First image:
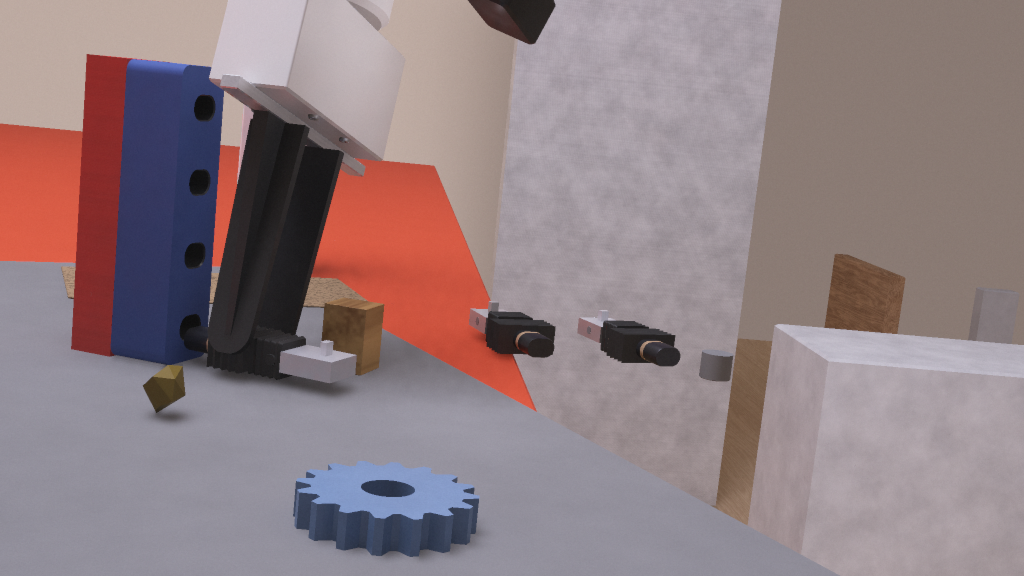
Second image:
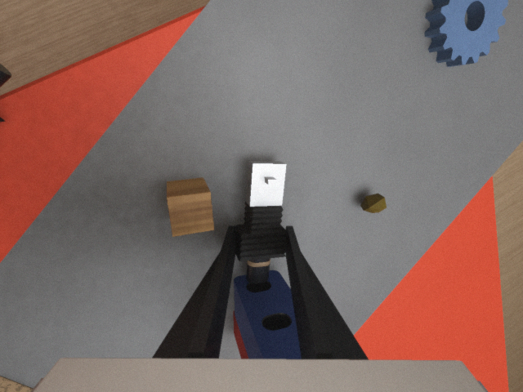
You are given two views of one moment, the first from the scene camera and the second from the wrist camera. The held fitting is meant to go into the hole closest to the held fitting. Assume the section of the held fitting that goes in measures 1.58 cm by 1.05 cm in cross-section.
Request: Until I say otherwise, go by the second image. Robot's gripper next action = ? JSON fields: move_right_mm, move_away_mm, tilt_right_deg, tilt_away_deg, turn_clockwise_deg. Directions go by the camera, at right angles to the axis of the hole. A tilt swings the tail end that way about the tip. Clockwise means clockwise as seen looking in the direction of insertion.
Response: {"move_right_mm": 1.1, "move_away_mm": -4.2, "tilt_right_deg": -4, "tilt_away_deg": -1, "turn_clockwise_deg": 1}
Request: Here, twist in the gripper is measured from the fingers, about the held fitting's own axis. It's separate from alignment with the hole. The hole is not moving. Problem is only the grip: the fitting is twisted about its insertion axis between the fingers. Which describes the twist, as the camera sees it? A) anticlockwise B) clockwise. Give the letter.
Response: A
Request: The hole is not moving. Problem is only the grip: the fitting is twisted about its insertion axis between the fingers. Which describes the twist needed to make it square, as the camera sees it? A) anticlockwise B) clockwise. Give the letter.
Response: B
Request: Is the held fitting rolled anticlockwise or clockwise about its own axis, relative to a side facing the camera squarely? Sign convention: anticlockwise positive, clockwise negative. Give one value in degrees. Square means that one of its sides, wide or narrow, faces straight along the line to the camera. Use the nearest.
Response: +21
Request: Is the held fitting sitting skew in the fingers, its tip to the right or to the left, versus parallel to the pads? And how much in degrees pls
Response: 4° left
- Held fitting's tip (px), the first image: [194, 337]
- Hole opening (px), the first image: [190, 327]
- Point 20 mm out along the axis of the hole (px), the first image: [227, 334]
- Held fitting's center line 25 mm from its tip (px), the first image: [238, 346]
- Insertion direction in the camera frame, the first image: [-0.94, -0.15, 0.32]
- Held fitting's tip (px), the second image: [257, 279]
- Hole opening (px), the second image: [258, 286]
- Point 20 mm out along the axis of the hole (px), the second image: [258, 260]
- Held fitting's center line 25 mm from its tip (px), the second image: [260, 246]
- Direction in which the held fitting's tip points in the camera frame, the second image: [-0.08, 0.96, 0.28]
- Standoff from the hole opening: 2 mm
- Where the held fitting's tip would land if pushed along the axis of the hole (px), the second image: [257, 282]
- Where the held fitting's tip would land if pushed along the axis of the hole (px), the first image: [189, 336]
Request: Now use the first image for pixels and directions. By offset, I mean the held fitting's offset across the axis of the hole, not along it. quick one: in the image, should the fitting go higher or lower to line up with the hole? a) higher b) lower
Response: a
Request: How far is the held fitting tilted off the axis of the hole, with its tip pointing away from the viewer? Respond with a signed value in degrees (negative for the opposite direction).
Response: +4
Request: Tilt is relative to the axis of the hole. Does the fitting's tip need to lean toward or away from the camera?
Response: It needs to lean toward the camera.
